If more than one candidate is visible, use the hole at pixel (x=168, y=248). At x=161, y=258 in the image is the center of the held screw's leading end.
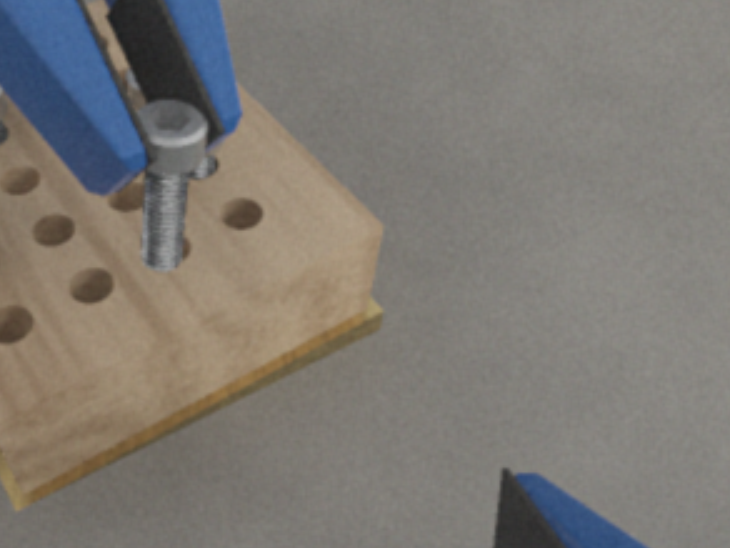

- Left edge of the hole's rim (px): x=146, y=250
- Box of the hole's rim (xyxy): [146, 231, 190, 265]
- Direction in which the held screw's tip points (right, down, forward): [-0.07, 0.67, 0.73]
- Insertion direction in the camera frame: [0.05, 0.61, 0.79]
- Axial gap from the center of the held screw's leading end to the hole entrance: 6.5 mm
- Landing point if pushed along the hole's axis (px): x=164, y=286
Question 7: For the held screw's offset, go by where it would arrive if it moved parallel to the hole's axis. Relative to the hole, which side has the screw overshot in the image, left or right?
Left
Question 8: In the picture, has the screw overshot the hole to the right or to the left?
It has overshot to the left.
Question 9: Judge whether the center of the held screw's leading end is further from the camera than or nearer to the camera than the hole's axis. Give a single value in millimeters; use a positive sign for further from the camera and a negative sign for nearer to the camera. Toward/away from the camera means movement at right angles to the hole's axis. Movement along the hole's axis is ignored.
-7.5
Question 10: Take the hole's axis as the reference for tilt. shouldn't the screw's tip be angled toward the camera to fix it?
no
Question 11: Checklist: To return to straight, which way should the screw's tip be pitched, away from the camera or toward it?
The tip should be pitched 4.5° away from the camera.
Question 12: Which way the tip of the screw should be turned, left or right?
It should be turned to the right.
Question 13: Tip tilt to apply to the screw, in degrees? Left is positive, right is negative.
-7.3°
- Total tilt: 8.5°
